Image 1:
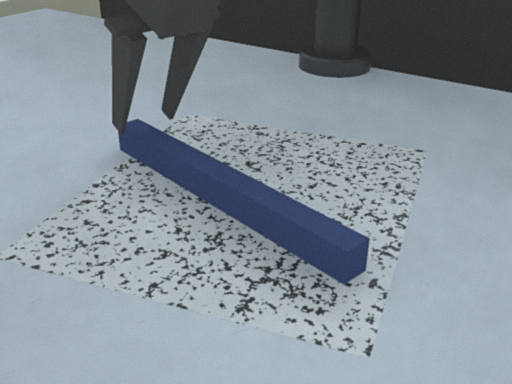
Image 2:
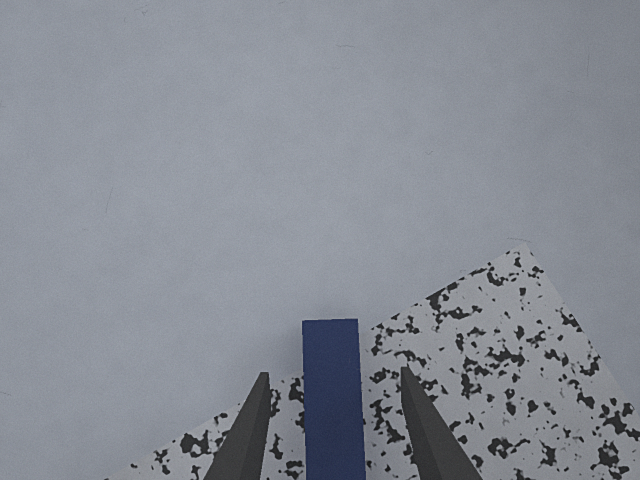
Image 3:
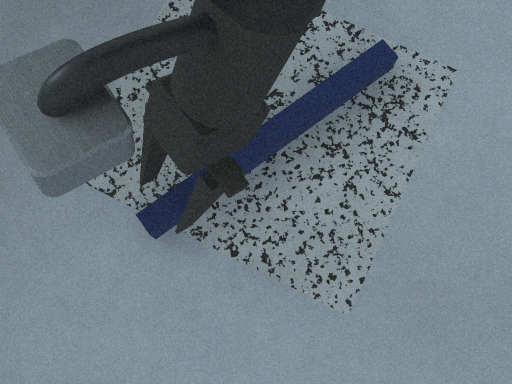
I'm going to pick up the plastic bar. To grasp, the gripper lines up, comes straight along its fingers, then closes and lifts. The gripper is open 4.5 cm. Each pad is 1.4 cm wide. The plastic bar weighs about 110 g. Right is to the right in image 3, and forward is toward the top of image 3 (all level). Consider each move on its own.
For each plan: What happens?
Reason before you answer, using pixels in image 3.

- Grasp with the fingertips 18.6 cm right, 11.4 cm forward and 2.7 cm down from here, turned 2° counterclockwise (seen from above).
Open fingertips: (372, 62) and (407, 100)
Their height above the table: 0.3 cm
Way in: a finger hits the plastic bar at (385, 42).
Answer: A finger hits the plastic bar on the way in.

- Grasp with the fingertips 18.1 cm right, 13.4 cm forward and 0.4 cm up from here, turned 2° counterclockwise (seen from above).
Open fingertips: (373, 23) and (410, 62)
Their height above the table: 3.4 cm
Way in: clear.
Between the pads: nothing. They close 0.9 cm short of it.
Answer: The fingers miss it, and close on air.
